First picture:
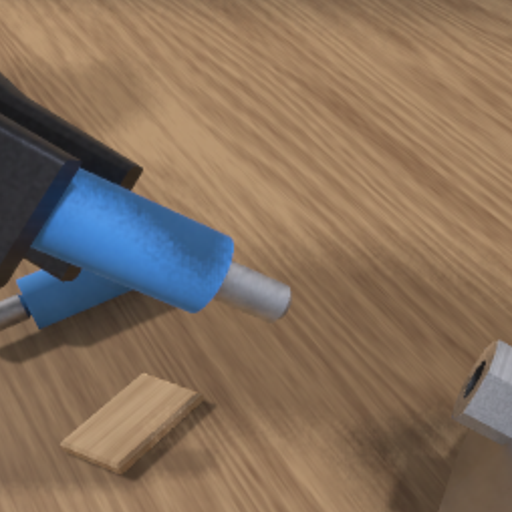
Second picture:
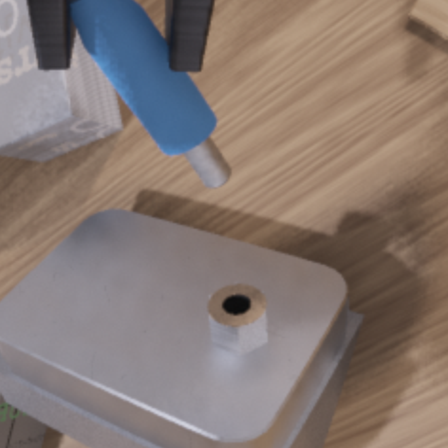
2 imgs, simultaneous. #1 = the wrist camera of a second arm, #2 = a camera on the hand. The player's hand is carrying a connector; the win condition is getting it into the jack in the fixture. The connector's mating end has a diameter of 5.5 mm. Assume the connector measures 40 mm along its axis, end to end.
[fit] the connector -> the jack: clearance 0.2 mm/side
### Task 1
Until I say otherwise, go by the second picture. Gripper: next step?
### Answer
Swing the connector's tail end 21.6° to the right, pivoting on its tip. Shift the connector 4 mm nearer to the camera. Then push it straight in.
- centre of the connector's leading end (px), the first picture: [283, 306]
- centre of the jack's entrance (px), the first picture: [475, 379]
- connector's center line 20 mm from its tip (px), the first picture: [145, 246]
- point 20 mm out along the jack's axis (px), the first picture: [346, 309]
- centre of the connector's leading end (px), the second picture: [220, 180]
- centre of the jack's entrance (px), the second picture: [237, 304]
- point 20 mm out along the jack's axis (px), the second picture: [227, 225]
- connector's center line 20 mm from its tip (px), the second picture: [159, 92]
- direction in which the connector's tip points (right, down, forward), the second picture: [0.57, 0.61, 0.55]
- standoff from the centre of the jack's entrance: 27 mm
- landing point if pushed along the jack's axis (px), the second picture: [234, 292]
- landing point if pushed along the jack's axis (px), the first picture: [461, 401]
